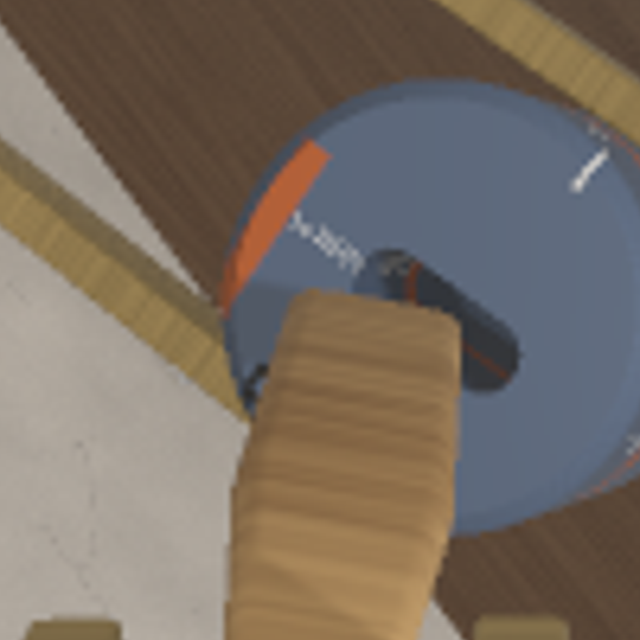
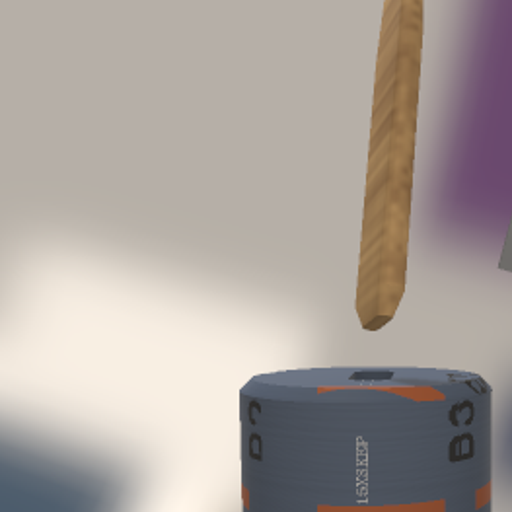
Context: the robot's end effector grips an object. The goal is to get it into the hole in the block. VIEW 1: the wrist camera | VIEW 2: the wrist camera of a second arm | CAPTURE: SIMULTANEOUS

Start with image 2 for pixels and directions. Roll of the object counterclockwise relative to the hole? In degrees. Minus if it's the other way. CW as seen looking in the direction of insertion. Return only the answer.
23
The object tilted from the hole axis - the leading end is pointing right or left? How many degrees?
left, 5°
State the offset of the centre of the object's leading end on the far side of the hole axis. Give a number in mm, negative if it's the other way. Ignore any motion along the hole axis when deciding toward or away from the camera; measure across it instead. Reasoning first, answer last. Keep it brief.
Image 2: leading end at (377, 323), hole at (372, 375)
Image 1: leading end at (376, 314), hole at (435, 320)
Let g be the gap along the axis, d the offset away from image 2's camera, and s the offset to the right in image 2
s ≈ 0.9 mm
In image 2 it looks 8.3 mm out along the axis: 1.0 g + 0.09 d = 8.3
In image 1 it looks 5.0 mm out along the axis: 0.27 g - 0.8 d + 0.53 s = 5.0
Solving: g = 8.5 mm, d = -2.8 mm
Answer: -2.8
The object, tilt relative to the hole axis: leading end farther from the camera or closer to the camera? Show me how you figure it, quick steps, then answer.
If it were straight, the object would be seen about 88° from end-on
It's seen about 108° from end-on
Its back end leans 108 - 88 = 20° farther from the camera, so its leading end points closer to the camera
Answer: closer
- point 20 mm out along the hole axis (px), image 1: (368, 323)
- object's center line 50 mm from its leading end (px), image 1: (342, 503)
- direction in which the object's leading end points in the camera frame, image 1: [0.00, -0.23, 0.97]
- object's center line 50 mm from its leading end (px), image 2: (398, 51)
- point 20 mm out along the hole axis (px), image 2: (371, 252)
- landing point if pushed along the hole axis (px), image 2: (377, 376)
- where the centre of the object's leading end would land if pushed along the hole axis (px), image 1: (405, 313)
